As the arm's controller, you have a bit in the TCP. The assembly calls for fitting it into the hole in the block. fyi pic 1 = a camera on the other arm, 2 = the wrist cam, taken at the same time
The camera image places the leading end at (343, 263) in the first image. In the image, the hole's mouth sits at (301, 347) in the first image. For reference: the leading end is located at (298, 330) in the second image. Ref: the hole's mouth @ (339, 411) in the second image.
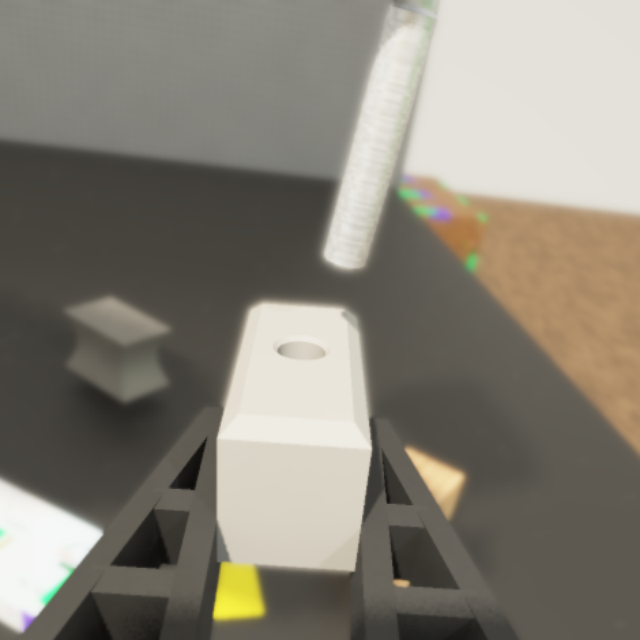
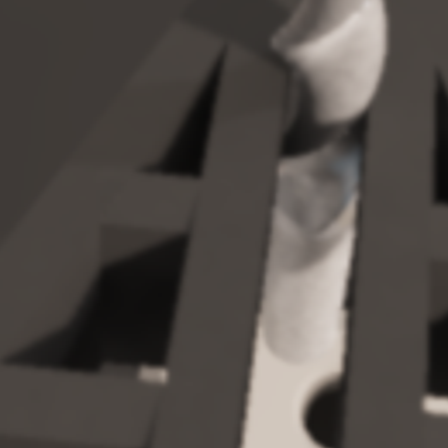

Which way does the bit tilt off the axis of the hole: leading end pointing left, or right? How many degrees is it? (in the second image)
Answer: Left, 3°

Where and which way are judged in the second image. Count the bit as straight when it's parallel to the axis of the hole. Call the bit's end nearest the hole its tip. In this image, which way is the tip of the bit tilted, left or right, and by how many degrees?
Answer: Left, 3 degrees

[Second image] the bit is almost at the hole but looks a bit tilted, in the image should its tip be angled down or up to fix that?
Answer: its tip should be angled up.

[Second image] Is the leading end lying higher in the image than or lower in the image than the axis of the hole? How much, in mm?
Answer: Higher, 4.4 mm
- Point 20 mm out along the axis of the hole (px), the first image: (315, 157)
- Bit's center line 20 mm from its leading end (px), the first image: (399, 61)
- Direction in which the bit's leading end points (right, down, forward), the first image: [-0.23, 0.82, 0.52]
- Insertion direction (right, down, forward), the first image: [-0.06, 0.86, 0.51]
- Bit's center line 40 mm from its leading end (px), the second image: (326, 64)
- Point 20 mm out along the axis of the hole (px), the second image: (340, 384)
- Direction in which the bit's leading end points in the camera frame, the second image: [-0.06, 0.47, 0.88]
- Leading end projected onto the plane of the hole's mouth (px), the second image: (301, 345)
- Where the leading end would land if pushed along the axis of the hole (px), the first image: (335, 337)

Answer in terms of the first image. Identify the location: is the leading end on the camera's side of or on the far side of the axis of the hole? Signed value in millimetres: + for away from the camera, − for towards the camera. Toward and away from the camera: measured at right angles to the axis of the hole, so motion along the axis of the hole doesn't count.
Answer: 3.5

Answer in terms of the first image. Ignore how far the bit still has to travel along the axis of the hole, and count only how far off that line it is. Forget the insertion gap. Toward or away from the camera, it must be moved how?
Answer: Toward the camera

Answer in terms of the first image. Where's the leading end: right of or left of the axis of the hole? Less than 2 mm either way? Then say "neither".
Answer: Right

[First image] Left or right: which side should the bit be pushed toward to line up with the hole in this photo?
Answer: left
